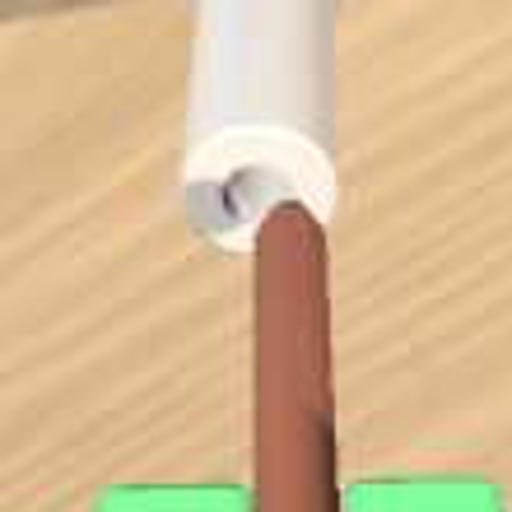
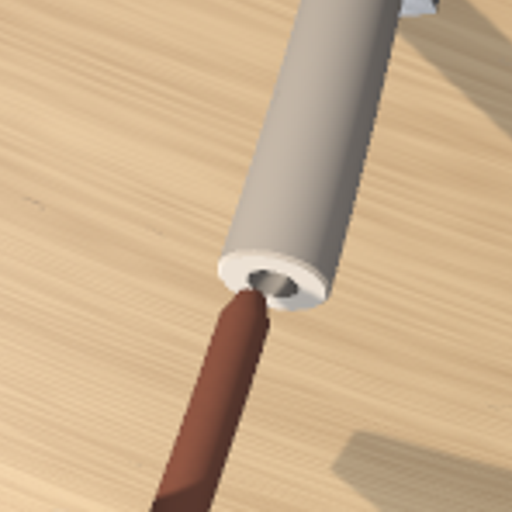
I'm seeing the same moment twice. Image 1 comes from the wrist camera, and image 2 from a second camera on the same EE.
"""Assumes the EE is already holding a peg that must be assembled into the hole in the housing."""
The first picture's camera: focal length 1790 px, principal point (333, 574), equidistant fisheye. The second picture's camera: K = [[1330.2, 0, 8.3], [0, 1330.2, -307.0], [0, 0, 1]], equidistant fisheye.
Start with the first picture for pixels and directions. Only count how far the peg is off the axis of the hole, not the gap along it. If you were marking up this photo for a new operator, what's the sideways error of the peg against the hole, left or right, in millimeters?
Right, 2.1 mm
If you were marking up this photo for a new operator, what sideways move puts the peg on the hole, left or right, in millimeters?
Left, 2.1 mm
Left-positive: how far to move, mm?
2.1 mm
